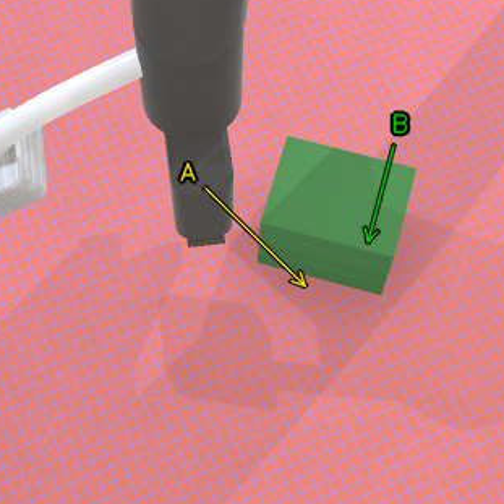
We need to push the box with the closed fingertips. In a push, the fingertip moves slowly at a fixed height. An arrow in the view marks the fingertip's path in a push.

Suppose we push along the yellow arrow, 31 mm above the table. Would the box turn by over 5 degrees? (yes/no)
yes
